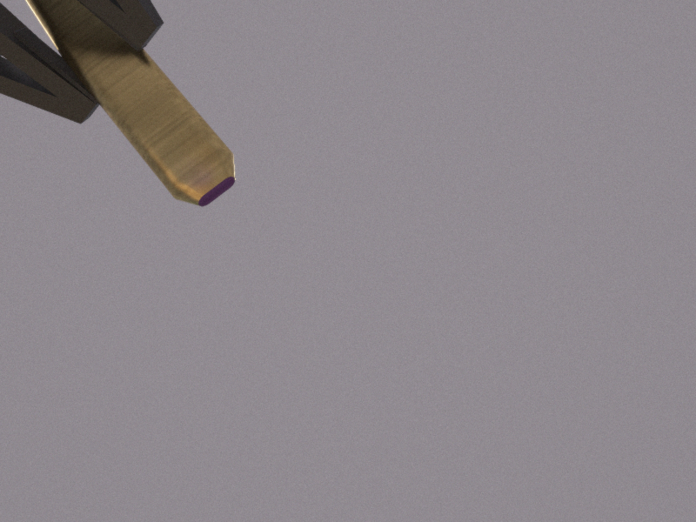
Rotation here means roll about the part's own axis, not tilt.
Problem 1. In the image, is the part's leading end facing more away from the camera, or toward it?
toward
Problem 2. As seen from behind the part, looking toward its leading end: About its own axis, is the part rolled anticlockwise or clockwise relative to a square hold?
anticlockwise
